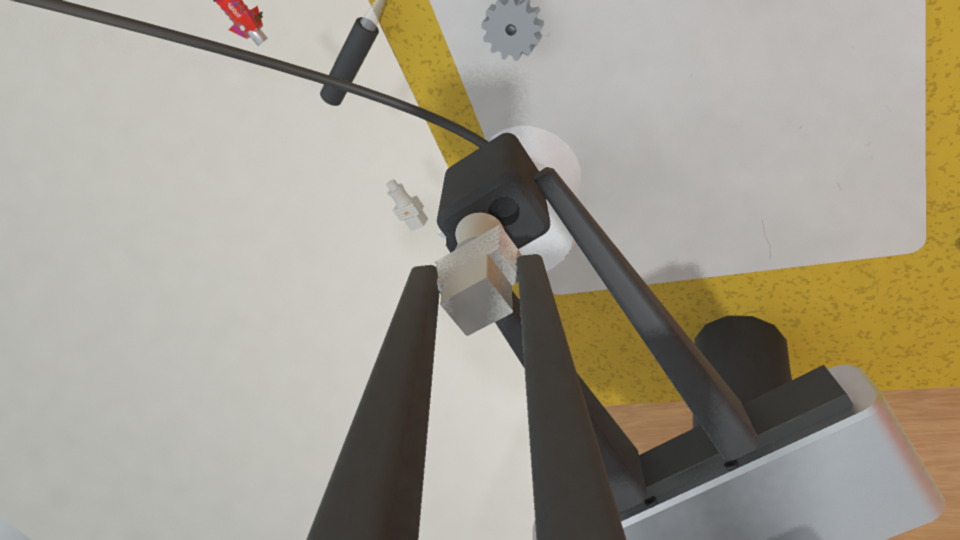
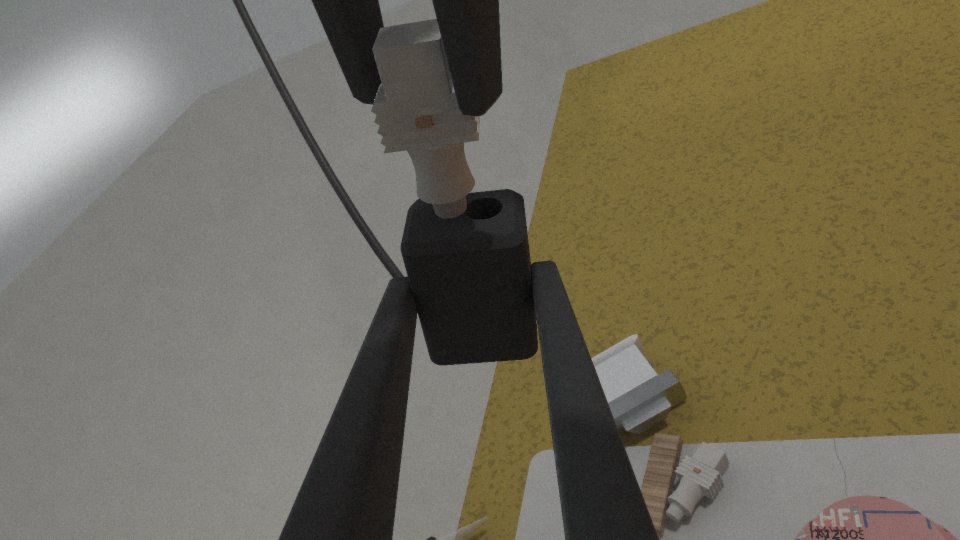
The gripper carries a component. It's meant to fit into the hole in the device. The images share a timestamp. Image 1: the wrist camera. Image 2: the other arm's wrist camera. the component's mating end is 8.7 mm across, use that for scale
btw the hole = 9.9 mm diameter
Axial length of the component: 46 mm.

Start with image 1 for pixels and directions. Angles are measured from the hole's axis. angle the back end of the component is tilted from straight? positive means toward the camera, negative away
-2°

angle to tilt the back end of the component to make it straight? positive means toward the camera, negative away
+2°

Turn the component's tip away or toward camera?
away

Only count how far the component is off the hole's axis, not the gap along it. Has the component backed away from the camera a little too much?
Yes

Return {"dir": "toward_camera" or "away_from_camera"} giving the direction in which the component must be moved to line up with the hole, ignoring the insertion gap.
{"dir": "toward_camera"}

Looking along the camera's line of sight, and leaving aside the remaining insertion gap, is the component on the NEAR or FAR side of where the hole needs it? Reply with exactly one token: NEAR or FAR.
FAR

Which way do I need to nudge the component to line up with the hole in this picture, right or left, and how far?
Right, 7.4 mm

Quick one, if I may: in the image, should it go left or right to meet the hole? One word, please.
right

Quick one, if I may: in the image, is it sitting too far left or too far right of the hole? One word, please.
left
